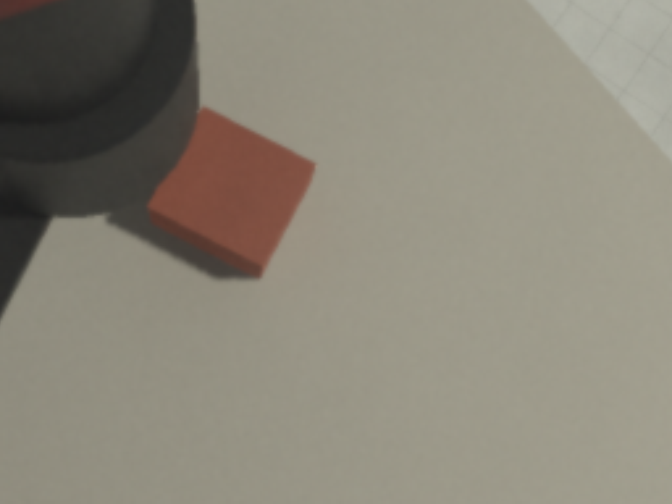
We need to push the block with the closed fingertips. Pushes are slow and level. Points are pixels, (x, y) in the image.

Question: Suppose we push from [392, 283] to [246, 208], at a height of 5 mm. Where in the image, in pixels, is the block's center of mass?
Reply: [231, 194]

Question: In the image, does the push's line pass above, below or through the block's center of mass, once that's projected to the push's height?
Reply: Through it

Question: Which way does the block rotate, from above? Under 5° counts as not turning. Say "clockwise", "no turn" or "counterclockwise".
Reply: no turn
